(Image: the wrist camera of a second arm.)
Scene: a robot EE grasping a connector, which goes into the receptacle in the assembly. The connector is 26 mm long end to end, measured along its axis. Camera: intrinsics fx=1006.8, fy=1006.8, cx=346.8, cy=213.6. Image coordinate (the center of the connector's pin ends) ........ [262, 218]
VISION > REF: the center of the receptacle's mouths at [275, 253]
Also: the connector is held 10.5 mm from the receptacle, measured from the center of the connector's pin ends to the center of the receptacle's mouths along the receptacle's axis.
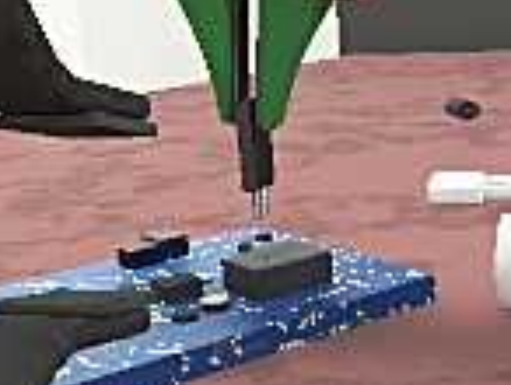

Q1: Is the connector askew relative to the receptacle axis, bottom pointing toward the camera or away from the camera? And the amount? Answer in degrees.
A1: Hard to tell from this view: somewhere between 7.0° toward and 21.0° away. I'd look again from closer, or from another side.

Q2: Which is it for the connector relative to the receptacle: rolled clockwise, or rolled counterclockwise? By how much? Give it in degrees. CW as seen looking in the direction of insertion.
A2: Unclear from this view: somewhere between 14.0° clockwise and 47.0° counterclockwise. A closer look or another angle would help.

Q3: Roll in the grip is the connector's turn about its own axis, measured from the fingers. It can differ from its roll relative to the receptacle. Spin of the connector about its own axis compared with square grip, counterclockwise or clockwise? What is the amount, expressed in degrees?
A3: Can't tell exactly from this view: somewhere between 35.0° clockwise and 26.0° counterclockwise. I'd look again from closer, or from another side.

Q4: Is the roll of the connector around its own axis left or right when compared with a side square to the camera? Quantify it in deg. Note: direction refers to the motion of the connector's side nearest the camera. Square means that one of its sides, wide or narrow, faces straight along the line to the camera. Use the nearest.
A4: Unclear from this view: probably between 55.0° left and 5.0° right. I'd look again from closer, or from another side.

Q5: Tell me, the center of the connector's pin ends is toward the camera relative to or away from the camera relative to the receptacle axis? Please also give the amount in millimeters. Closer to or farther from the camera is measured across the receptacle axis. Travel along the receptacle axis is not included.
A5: Can't tell exactly from this view: probably between 11 mm toward and 2 mm away. I'd look again from closer, or from another side.

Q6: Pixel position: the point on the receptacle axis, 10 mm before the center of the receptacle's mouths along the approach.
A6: [271, 211]

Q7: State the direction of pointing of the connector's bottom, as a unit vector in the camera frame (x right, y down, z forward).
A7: [0.07, 0.97, 0.23]

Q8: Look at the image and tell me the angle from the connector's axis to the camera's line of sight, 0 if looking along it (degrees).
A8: 77.1°

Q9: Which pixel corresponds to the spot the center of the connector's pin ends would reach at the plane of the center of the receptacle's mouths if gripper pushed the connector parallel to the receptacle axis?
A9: [266, 264]

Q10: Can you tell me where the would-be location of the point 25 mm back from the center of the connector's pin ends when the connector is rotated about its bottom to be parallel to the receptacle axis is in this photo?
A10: [251, 104]

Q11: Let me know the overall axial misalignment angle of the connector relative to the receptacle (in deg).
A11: 0.0°
